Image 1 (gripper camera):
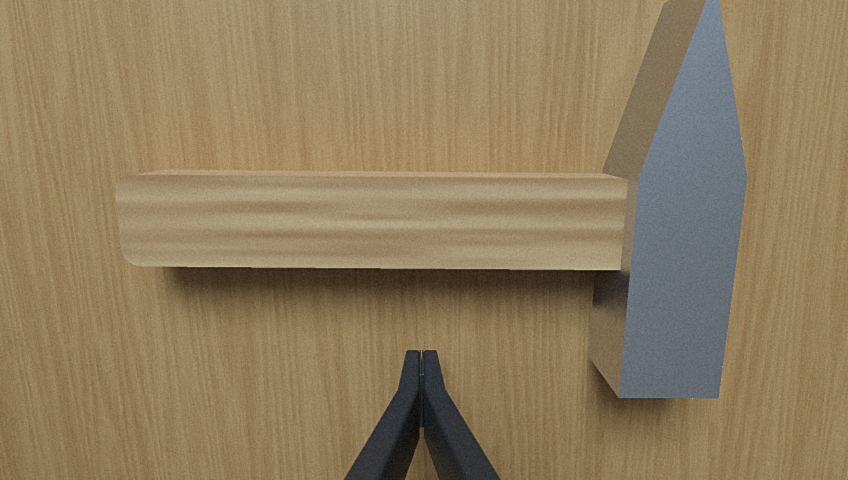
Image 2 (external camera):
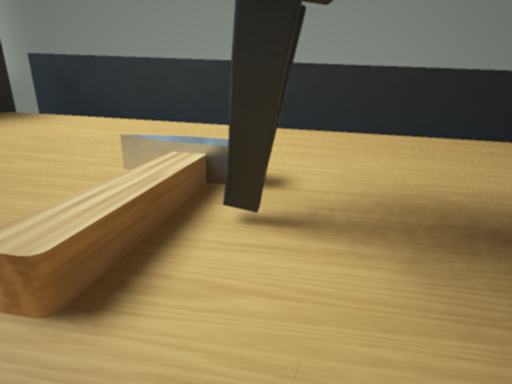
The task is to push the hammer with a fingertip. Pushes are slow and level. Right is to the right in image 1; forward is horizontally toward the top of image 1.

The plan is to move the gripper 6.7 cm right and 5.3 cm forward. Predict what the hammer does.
It slides, and turns clockwise by about 10° (seen from above).

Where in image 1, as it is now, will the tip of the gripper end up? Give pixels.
[635, 219]
